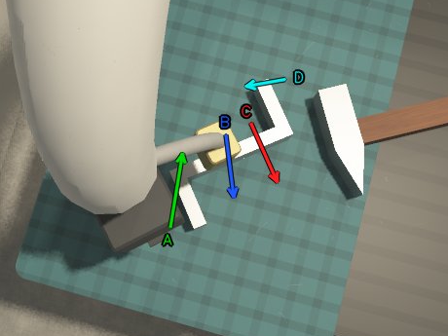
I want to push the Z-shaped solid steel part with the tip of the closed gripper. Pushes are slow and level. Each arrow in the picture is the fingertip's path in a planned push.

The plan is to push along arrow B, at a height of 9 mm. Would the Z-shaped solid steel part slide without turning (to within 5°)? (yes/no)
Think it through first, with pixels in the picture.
The push goes from [226, 135] to [233, 196].
In the picture, it goes mostly down.
The center of mass is at [230, 154].
The push's line passes through the center of mass.
Pushing down, through the center of mass, slides it with almost no turn.
Answer: yes
